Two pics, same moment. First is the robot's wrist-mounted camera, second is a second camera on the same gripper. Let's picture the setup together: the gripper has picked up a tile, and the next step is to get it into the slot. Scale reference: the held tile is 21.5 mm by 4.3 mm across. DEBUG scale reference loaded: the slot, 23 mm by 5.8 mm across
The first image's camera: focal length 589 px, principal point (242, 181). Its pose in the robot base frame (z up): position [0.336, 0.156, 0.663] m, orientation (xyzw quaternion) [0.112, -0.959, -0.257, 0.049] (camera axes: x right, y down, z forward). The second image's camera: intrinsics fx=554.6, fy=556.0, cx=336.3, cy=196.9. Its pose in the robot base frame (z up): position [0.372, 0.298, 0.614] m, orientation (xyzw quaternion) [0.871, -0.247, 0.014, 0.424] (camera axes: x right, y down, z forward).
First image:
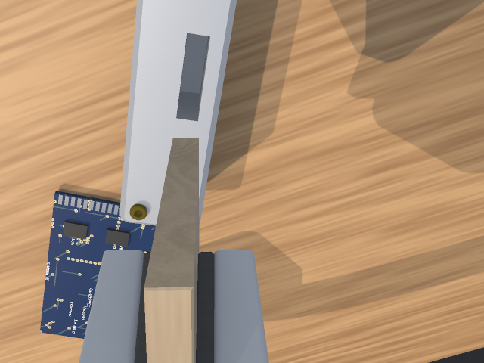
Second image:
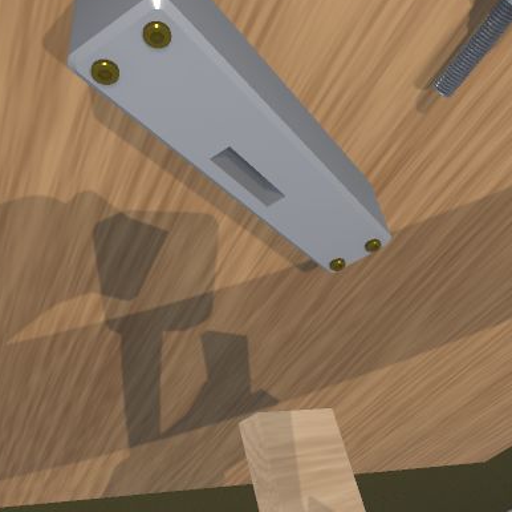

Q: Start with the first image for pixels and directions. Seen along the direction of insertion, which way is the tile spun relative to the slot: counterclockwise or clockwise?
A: It's spun counterclockwise.
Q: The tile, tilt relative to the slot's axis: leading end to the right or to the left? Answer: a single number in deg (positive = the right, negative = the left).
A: 0
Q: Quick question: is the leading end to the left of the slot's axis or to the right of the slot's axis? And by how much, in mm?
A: 1 mm right
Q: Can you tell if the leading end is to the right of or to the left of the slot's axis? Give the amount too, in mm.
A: 1 mm right
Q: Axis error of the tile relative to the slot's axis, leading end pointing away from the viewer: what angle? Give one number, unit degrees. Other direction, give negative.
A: 11
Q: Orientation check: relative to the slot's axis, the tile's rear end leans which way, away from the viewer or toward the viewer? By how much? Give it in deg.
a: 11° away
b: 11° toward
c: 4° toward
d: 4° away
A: b
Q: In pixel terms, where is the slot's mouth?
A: (192, 78)
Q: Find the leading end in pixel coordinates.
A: (186, 198)
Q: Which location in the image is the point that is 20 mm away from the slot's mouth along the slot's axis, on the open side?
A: (189, 110)
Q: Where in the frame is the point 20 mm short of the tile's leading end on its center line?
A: (182, 251)
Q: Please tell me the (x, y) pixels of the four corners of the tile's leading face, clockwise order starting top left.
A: (172, 137), (198, 138), (199, 255), (174, 255)
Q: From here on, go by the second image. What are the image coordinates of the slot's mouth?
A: (249, 178)
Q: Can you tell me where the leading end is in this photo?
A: (288, 413)
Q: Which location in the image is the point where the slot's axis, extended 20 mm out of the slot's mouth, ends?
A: (262, 244)
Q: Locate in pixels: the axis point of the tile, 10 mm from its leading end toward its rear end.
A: (305, 474)
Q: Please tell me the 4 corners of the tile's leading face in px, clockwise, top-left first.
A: (238, 421), (257, 411), (331, 407), (314, 415)
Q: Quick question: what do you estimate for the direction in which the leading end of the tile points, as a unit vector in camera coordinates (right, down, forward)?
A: [-0.33, -0.81, 0.49]
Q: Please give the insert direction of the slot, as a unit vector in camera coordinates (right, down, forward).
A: [-0.24, -0.73, 0.64]
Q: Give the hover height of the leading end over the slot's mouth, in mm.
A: 57
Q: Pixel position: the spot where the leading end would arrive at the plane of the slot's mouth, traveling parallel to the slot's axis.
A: (246, 180)
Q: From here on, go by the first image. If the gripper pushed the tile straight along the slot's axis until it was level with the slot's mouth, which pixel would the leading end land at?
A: (196, 79)
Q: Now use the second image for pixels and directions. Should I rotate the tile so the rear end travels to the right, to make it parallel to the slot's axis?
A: No
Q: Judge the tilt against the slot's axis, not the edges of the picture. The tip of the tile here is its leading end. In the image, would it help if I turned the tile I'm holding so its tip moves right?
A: Yes
